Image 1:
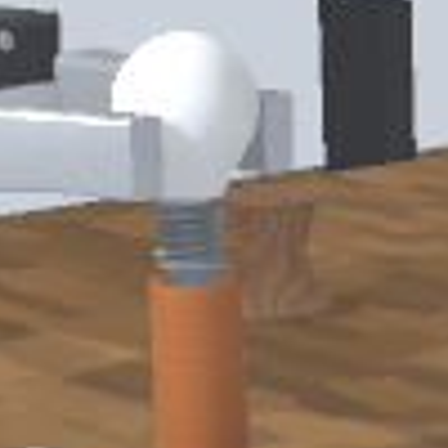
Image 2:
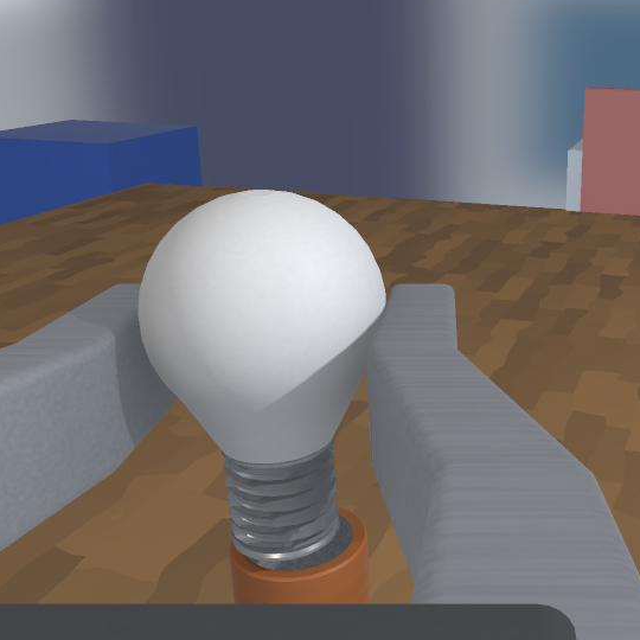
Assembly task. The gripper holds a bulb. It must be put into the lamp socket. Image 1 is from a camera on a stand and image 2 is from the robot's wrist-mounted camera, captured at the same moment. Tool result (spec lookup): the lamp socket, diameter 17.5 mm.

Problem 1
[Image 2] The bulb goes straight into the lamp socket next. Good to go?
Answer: No. Shift the bulb 1.9 mm to the right and 2.2 mm away from the viewer. Then guide it straight in.
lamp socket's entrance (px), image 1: [195, 277]
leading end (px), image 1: [190, 264]
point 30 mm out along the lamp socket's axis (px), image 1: [189, 152]
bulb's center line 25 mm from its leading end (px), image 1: [187, 159]
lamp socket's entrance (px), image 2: [299, 537]
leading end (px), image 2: [286, 532]
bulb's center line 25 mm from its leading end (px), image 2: [273, 388]
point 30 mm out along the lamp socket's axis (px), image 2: [287, 367]
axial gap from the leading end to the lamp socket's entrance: 2.7 mm
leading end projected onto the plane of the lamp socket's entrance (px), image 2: [287, 547]
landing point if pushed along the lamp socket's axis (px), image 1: [191, 275]
